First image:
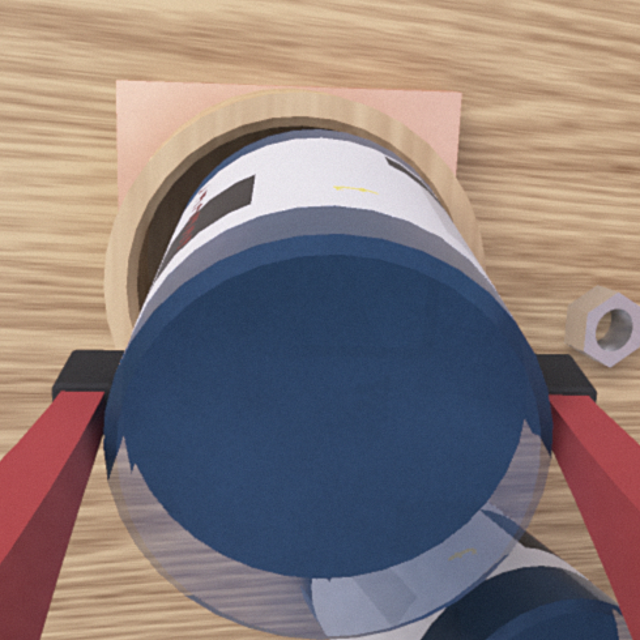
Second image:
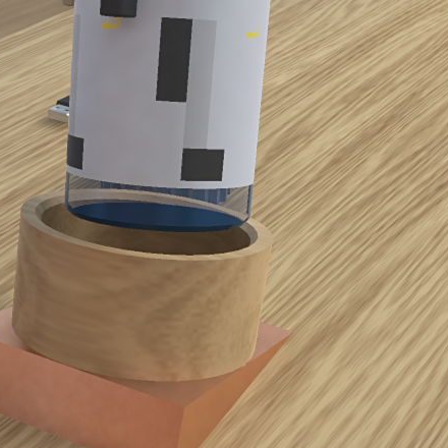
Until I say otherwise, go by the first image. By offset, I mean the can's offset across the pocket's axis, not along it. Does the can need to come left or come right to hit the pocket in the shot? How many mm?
Left, 3.0 mm
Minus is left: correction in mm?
-3.0 mm
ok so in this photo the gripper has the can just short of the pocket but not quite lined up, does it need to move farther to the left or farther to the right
farther to the left
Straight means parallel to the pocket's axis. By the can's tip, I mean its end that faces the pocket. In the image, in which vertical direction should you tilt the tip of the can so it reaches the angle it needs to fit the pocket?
Down
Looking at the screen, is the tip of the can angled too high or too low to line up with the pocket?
Too high
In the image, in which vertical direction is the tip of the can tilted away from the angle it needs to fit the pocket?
Up
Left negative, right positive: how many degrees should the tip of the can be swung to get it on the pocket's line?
-4°
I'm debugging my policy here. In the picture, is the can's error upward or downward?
Upward
